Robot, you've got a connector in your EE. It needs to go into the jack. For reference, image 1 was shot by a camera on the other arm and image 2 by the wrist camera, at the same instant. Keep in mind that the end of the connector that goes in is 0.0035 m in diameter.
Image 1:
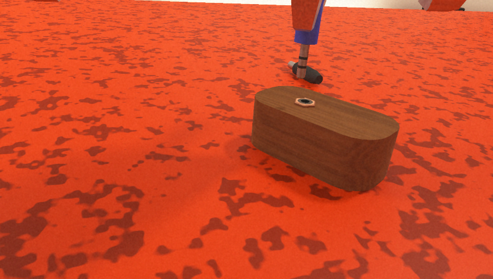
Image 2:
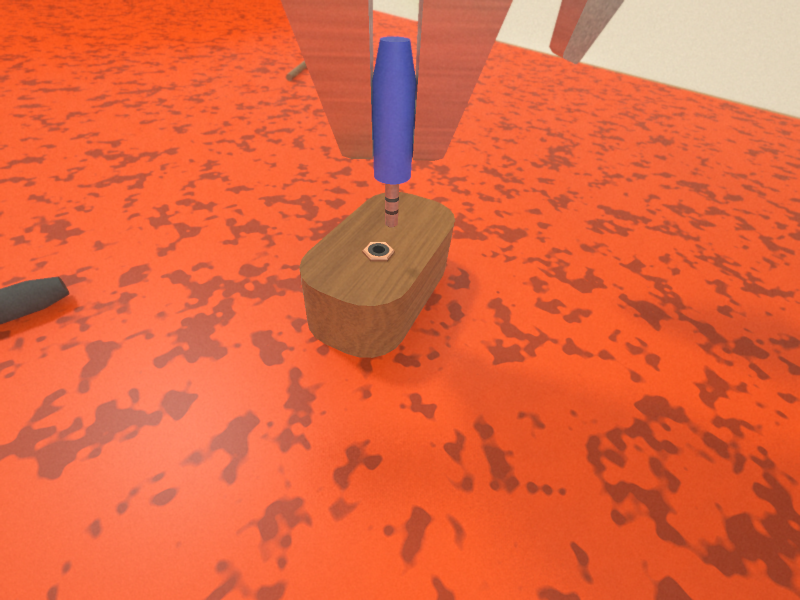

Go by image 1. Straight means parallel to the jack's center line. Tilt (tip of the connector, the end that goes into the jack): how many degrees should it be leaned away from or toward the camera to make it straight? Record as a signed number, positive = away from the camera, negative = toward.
2°
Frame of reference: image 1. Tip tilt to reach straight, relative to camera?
2° away from the camera.
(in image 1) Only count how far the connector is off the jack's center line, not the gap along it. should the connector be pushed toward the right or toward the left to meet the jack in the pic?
toward the right
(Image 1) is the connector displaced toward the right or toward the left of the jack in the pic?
toward the left
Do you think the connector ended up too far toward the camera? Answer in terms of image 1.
Yes
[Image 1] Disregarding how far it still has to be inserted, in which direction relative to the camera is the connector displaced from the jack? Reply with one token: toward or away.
toward
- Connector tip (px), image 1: (300, 77)
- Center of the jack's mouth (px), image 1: (305, 101)
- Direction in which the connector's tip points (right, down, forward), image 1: [-0.08, 0.91, 0.41]
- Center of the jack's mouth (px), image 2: (378, 249)
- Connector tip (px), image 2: (391, 225)
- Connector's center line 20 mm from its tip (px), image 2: (392, 150)
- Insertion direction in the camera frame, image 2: [-0.06, 0.73, 0.68]
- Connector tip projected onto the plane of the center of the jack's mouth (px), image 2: (389, 256)
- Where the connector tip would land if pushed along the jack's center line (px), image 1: (296, 102)
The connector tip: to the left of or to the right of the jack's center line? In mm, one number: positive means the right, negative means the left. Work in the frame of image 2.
3.2
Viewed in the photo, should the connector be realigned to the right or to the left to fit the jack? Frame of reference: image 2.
Left
